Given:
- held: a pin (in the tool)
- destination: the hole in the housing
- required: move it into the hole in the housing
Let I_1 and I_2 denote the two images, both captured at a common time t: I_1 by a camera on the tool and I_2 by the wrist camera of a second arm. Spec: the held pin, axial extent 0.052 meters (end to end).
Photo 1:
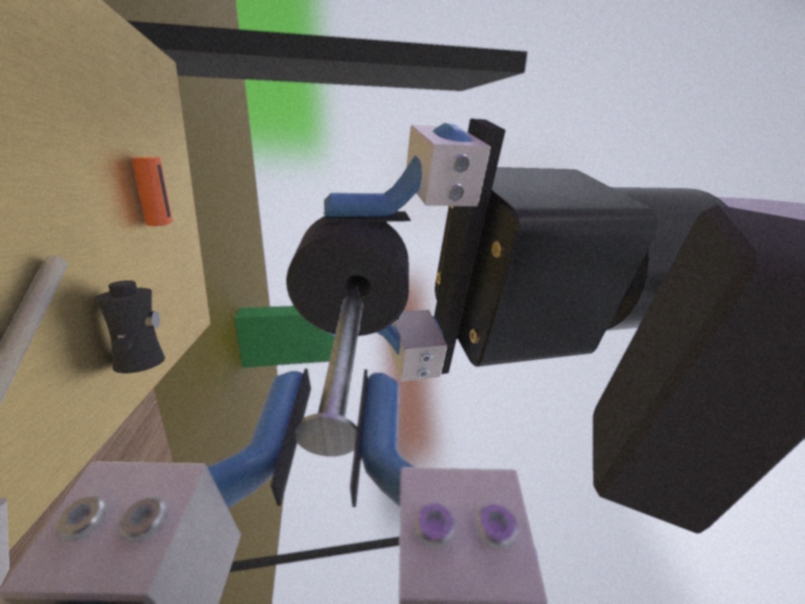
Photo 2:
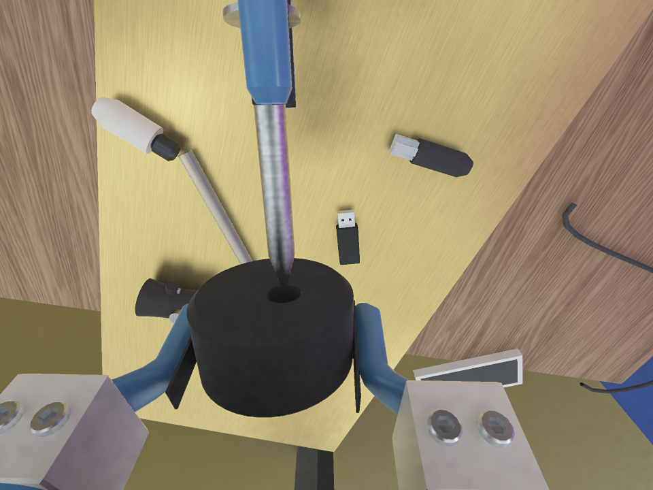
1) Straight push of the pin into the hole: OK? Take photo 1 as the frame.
Yes. It's lined up and straight, so slide it straight in.
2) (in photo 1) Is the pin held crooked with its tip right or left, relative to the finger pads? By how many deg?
0°
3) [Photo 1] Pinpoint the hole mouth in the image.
(357, 286)
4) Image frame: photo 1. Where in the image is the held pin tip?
(356, 287)
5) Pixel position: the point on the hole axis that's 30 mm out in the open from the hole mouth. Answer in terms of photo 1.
(344, 355)
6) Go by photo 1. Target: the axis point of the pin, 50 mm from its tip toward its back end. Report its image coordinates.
(329, 427)
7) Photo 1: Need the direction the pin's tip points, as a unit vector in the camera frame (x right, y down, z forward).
[0.01, -0.59, 0.81]
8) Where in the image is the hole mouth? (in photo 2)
(283, 293)
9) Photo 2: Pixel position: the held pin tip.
(284, 289)
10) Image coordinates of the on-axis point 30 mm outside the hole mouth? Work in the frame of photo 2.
(272, 157)
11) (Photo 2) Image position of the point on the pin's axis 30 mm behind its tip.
(273, 152)
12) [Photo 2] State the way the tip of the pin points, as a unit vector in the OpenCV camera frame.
[0.02, 0.93, 0.36]
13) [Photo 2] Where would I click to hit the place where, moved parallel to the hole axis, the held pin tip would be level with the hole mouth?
(284, 292)
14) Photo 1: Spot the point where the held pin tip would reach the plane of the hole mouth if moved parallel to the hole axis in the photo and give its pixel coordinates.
(356, 285)
